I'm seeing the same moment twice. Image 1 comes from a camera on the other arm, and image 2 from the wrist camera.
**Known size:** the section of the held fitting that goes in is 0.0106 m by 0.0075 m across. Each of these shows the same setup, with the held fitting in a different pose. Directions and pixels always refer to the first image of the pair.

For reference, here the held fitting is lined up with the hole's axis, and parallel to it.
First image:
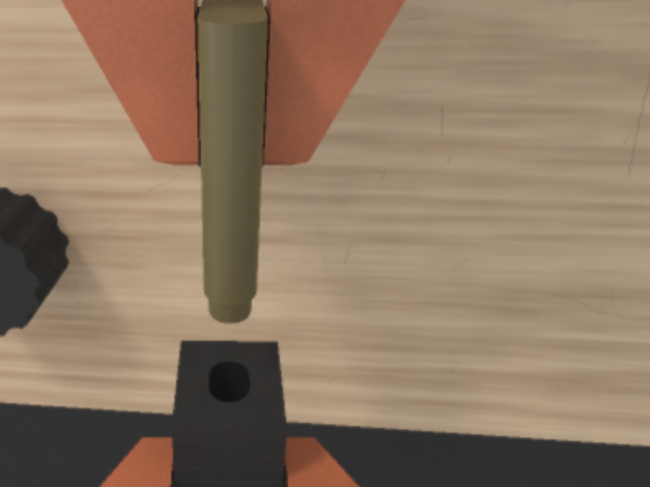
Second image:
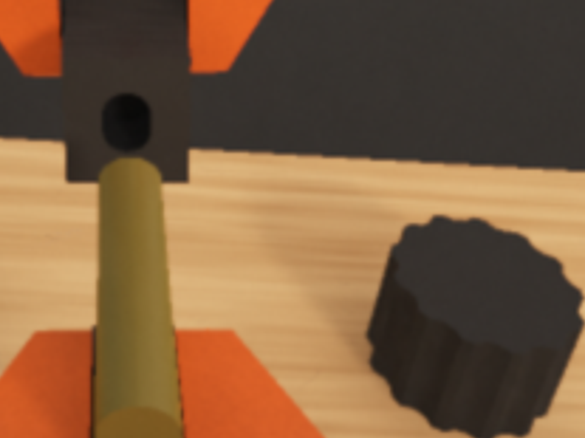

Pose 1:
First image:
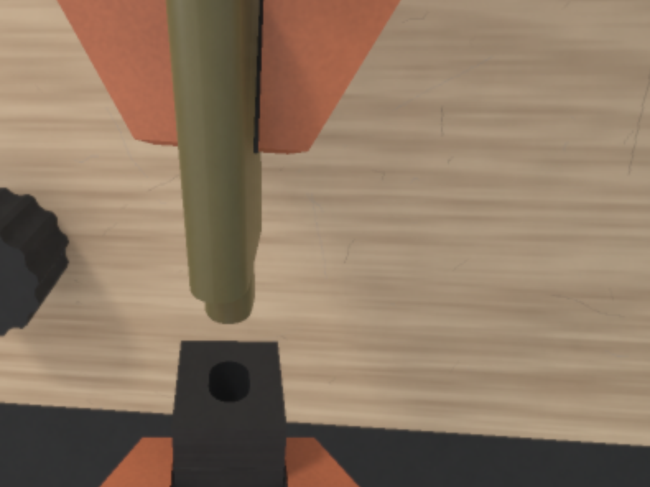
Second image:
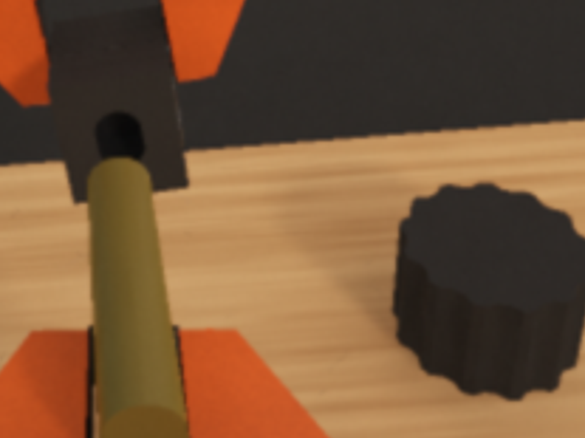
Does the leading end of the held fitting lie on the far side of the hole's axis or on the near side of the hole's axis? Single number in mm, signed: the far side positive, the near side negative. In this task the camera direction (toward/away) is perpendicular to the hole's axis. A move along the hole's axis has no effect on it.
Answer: -6.5
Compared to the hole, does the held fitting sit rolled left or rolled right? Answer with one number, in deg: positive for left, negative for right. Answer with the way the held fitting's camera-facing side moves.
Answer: +9
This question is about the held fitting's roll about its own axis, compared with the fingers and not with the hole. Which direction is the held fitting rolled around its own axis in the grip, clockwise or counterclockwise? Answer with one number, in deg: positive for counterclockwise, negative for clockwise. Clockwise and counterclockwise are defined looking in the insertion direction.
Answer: 0
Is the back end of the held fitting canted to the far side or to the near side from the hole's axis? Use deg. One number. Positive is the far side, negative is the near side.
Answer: 0
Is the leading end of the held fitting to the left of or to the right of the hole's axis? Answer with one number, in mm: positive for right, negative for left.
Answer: +0.1
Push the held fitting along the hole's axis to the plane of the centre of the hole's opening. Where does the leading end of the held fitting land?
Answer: (229, 406)
